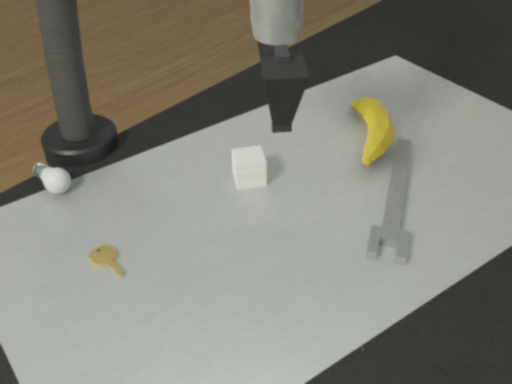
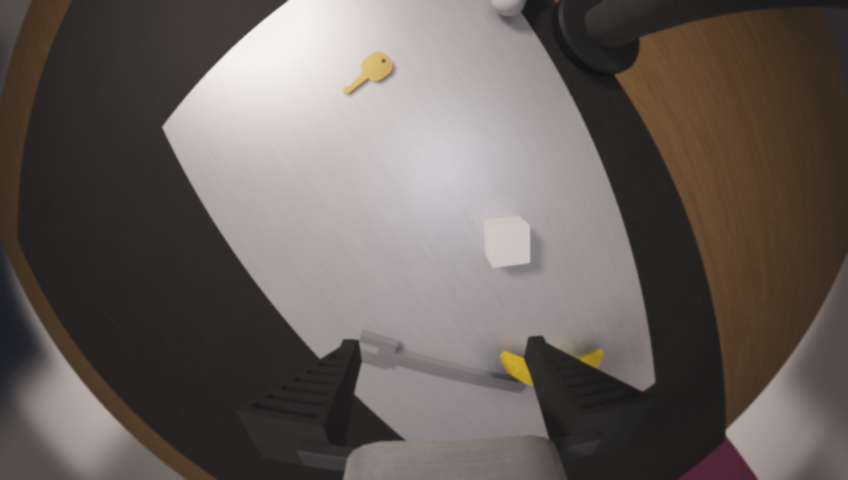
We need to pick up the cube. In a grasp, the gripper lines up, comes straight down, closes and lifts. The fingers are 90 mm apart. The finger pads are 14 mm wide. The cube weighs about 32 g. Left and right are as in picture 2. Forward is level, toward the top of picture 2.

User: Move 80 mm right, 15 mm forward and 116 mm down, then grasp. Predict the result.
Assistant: It's held firmly, and lifts cleanly.

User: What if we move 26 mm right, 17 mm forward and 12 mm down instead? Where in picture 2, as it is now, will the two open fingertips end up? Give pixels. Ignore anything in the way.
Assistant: (408, 314) and (565, 308)

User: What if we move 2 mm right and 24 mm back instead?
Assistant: (368, 383) and (520, 379)

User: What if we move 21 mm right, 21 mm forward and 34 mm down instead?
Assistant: (402, 290) and (546, 286)
